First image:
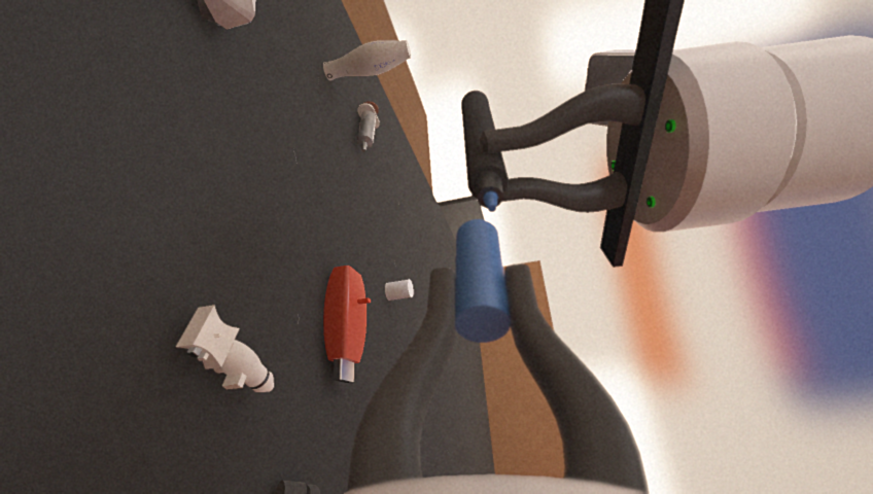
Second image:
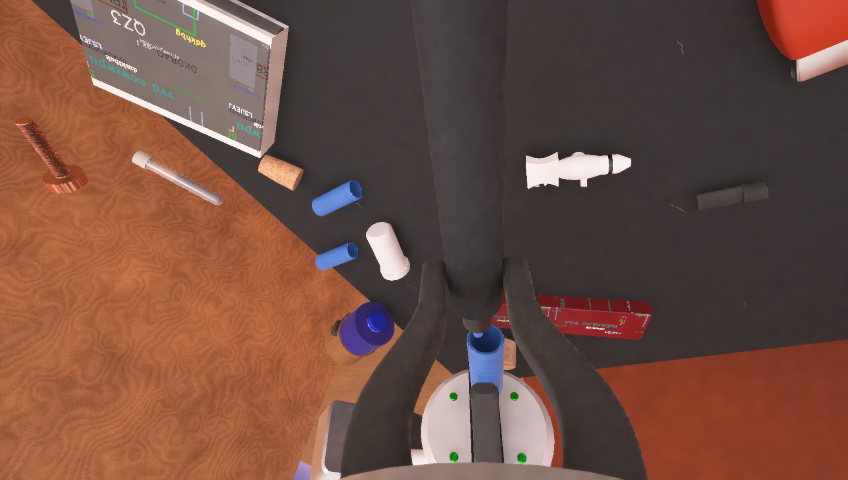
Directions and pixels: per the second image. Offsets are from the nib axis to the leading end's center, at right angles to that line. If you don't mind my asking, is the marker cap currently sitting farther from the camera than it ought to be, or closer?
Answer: farther
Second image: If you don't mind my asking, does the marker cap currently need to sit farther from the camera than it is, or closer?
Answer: closer
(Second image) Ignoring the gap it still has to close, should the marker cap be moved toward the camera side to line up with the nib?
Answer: Yes
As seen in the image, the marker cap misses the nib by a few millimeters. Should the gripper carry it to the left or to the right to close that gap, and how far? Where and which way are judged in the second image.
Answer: To the left, 2.8 mm
